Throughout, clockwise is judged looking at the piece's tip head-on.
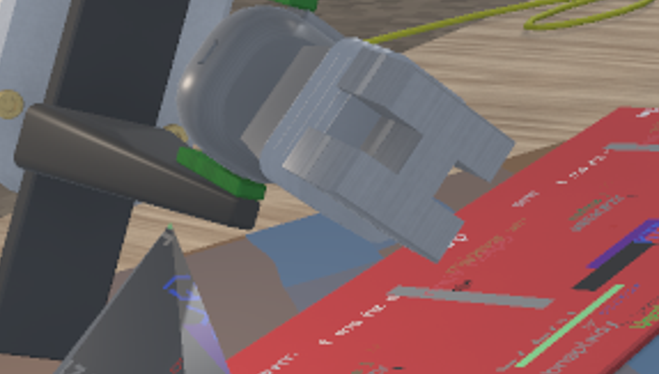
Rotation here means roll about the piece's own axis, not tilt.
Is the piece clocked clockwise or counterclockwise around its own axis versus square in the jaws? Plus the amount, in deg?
20° clockwise
